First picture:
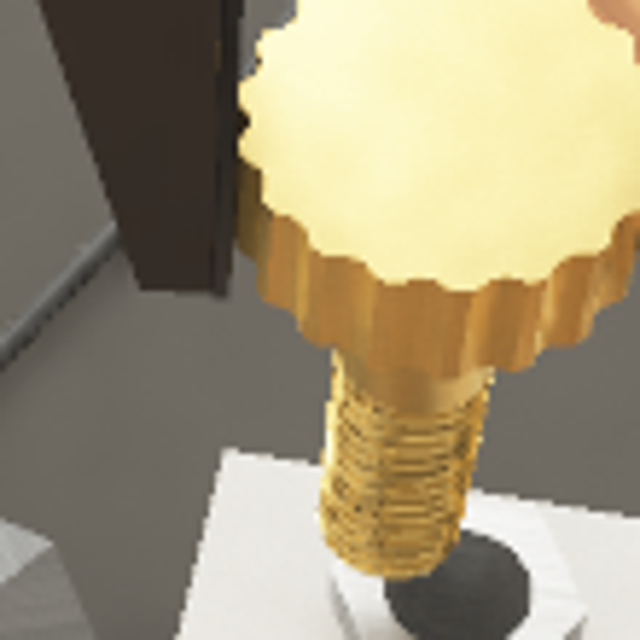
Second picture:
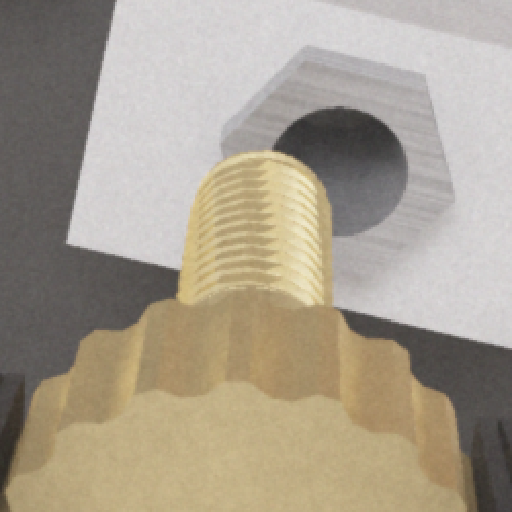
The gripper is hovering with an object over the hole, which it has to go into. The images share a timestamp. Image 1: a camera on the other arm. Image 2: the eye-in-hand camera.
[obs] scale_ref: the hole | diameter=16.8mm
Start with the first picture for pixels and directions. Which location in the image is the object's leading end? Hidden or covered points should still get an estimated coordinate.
(389, 521)
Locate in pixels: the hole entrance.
(458, 589)
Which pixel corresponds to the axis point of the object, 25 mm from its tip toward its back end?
(410, 387)
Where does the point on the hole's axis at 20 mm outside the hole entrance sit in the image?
(475, 483)
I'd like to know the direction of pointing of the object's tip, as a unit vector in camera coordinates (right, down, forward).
[0.03, 0.48, 0.88]
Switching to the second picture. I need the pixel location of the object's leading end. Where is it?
(261, 211)
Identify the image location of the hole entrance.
(337, 173)
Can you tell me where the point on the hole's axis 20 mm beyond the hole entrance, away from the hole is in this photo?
(338, 243)
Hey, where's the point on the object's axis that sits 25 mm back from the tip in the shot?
(253, 323)
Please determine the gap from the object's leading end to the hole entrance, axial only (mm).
12.7 mm
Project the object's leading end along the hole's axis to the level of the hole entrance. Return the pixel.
(265, 168)
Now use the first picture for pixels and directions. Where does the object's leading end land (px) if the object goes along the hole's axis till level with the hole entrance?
(381, 587)
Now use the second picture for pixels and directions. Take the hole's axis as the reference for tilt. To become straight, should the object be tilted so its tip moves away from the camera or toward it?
It should be tilted so its tip moves away from the camera.
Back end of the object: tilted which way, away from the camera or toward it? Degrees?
Away from the camera, 3°
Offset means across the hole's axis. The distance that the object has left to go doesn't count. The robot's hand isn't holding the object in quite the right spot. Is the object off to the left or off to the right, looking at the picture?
It's off to the left.
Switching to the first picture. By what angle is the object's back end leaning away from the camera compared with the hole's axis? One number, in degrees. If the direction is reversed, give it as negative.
-2
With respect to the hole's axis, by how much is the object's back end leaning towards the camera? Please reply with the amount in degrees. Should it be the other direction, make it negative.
2
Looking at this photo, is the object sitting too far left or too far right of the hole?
It's sitting too far left.
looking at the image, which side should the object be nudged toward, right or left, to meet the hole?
right
